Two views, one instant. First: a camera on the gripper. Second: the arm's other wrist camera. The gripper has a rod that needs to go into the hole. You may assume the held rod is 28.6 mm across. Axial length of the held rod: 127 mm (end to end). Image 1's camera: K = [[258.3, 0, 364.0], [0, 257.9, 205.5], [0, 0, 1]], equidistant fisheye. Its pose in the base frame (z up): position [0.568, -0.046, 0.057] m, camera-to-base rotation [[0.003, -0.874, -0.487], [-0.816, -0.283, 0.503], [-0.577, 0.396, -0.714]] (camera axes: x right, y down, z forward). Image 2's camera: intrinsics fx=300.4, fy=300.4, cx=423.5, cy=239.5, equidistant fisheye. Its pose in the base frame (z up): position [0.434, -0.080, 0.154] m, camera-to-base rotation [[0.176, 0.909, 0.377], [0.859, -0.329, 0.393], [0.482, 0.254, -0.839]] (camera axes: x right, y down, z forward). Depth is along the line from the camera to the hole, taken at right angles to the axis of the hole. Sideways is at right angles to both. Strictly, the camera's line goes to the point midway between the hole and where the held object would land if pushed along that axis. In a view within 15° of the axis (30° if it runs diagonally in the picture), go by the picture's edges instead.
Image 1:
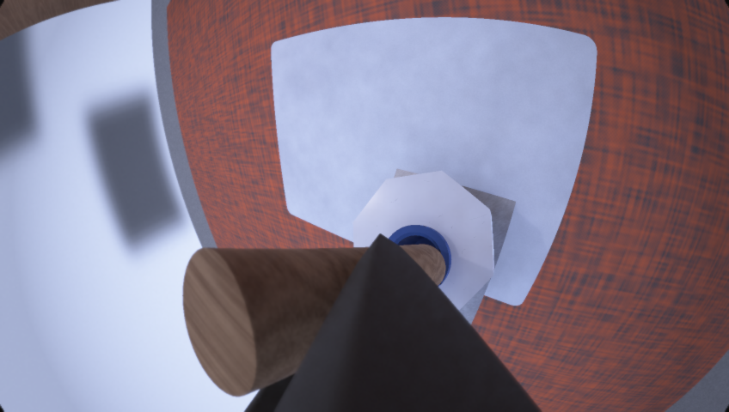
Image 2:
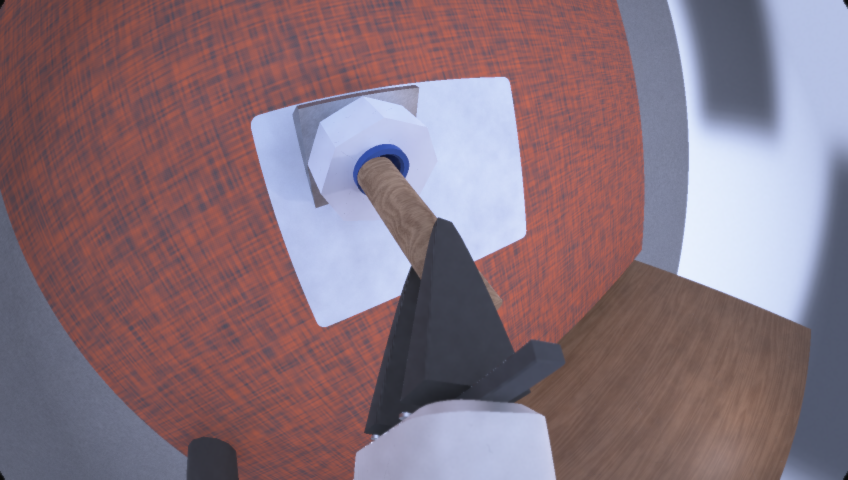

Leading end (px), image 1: x=422, y=268
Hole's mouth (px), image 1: x=413, y=260
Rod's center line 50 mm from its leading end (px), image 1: x=387, y=279
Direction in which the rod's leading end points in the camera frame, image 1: [0.49, 0.12, 0.86]
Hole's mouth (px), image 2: x=383, y=173
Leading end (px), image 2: x=375, y=173
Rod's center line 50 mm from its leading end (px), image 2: x=407, y=218
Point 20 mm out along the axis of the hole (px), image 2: x=395, y=189
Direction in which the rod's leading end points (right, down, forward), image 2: [-0.50, -0.69, 0.52]
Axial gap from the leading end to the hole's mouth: 0 mm
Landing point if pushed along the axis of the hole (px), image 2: x=375, y=173
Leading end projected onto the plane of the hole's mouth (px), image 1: x=422, y=268

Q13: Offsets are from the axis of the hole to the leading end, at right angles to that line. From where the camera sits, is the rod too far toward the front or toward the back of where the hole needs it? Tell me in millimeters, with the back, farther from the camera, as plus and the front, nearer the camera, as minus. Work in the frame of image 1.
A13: -4 mm

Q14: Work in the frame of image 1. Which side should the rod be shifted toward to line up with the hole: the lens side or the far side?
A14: the far side

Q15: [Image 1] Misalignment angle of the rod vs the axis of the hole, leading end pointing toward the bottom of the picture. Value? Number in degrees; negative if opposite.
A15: 0

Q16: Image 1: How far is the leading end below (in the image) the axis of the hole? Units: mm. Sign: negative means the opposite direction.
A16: 6
